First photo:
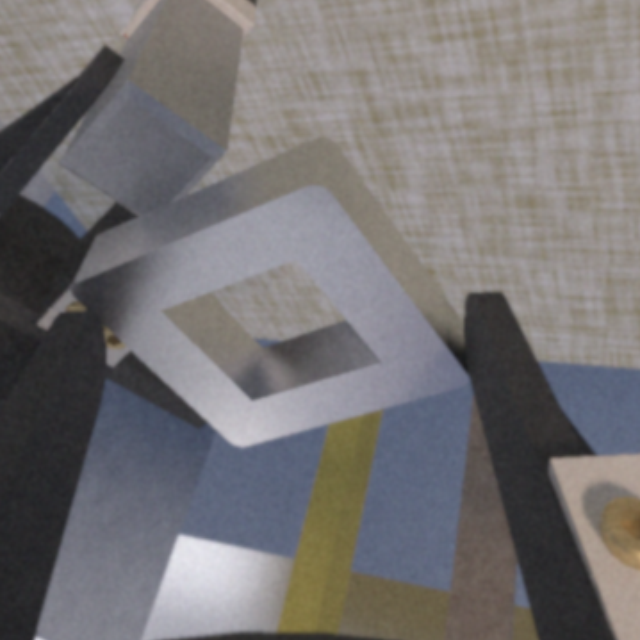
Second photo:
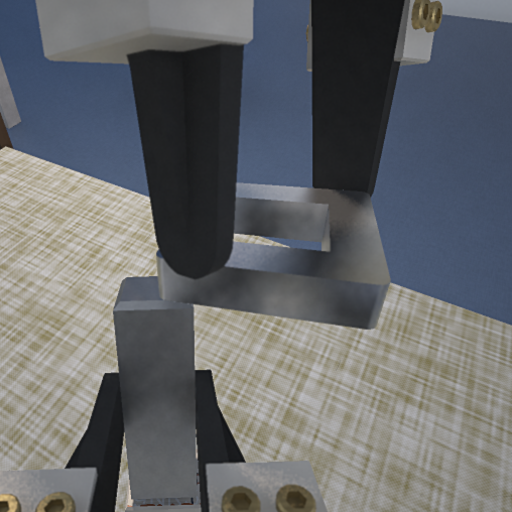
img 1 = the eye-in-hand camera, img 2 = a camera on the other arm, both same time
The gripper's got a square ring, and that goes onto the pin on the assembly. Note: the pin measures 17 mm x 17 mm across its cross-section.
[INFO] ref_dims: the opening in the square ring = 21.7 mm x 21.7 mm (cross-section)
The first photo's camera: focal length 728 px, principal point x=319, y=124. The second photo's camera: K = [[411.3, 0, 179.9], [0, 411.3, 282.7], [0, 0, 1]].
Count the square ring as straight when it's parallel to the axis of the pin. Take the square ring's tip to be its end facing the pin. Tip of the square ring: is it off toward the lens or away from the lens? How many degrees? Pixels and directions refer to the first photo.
Toward the lens, 10°

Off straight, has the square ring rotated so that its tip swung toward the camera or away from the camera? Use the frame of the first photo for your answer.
Toward the camera

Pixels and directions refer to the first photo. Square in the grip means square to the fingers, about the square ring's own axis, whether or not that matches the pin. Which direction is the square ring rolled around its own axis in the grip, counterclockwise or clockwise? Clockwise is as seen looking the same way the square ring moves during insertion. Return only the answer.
Counterclockwise

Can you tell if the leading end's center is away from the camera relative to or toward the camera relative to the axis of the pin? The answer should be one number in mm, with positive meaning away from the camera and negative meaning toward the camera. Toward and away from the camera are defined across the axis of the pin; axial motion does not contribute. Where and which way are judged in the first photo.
+13.6

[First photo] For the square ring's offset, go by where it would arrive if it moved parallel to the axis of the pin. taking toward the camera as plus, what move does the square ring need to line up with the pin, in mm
+13.6 mm

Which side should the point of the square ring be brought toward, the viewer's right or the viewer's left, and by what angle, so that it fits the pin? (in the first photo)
The viewer's left, 7°

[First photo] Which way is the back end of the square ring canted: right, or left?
It's canted left.

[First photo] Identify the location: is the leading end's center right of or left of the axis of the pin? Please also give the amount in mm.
22.2 mm right

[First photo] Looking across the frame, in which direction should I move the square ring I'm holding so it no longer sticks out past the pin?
To the left.

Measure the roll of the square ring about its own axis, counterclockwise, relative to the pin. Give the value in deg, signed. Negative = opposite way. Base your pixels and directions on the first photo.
-17

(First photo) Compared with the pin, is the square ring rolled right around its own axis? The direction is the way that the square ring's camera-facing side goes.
Yes
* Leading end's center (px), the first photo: x=282, y=283
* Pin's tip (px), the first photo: x=141, y=162
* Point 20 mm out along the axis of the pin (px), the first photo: x=112, y=246
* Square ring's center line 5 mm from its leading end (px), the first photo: x=277, y=310
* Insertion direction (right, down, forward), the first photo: [-0.05, -0.44, 0.90]
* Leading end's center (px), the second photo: x=270, y=260
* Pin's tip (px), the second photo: x=154, y=287
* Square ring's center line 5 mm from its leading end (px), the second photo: x=272, y=240
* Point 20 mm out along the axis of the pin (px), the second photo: x=149, y=199
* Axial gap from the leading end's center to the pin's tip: 5.8 mm
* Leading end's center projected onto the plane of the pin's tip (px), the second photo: x=269, y=284
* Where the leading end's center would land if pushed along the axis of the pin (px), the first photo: x=281, y=259

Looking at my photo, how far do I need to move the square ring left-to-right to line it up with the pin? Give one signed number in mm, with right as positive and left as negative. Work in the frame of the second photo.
-26.0 mm
